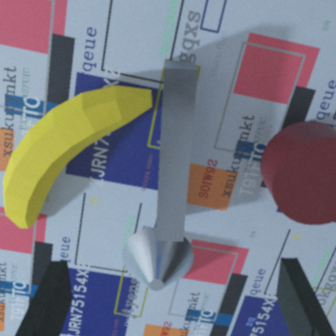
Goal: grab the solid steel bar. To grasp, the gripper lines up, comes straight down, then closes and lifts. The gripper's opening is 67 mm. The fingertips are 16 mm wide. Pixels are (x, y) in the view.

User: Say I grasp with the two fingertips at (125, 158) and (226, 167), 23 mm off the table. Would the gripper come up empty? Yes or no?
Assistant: No
